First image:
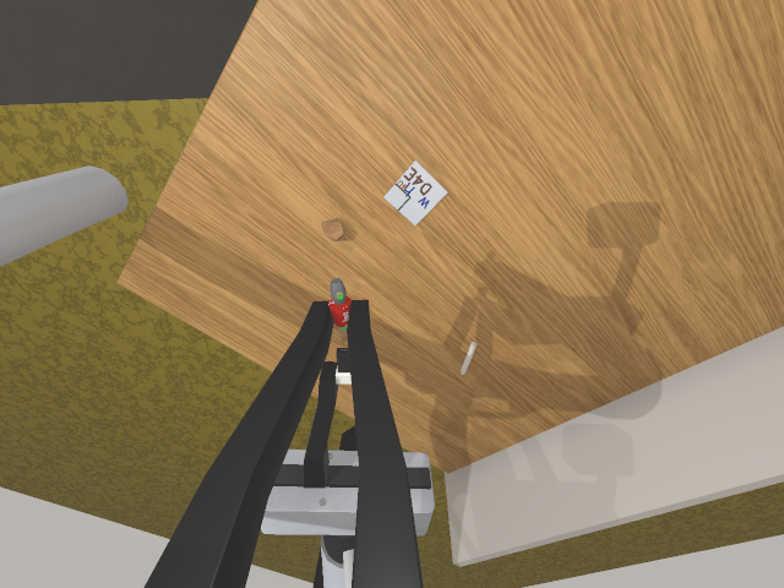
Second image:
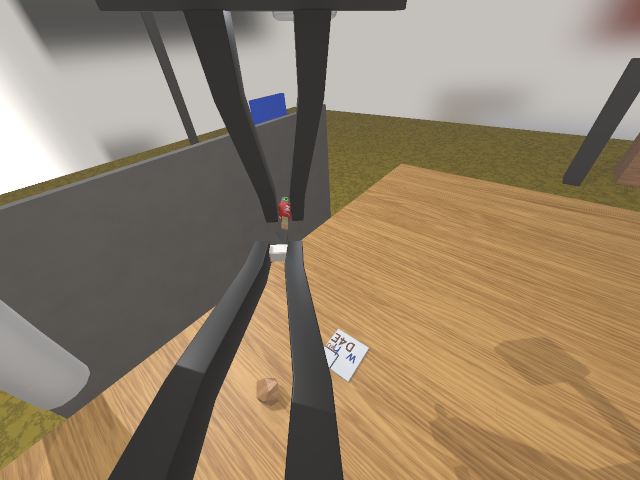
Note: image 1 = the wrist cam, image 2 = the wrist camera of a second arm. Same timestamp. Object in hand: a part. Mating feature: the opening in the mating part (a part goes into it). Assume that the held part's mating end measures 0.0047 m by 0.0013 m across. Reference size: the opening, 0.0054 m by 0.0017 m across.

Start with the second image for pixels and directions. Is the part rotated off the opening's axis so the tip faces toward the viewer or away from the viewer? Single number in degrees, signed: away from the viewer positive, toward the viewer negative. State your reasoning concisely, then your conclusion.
Tip at (284, 229)
30 mm back along its center line: (284, 205)
If it were straight, that would be at (286, 207)
The difference has a component of 1.9 px toward the viewer
At about 1.08 px/mm, that's 1.9 / 1.08 = 1.8 mm
Its tail end leans asin(1.8 / 30) = 3° that way, so its tip points away from the viewer
Answer: 3
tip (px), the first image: (346, 341)
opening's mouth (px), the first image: (343, 350)
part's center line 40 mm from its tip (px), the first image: (336, 281)
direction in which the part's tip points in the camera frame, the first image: [0.03, 0.80, 0.60]
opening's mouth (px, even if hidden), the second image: (281, 234)
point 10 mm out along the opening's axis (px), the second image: (282, 226)
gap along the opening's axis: 6.9 mm
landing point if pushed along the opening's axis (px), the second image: (284, 234)
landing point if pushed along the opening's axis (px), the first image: (347, 350)
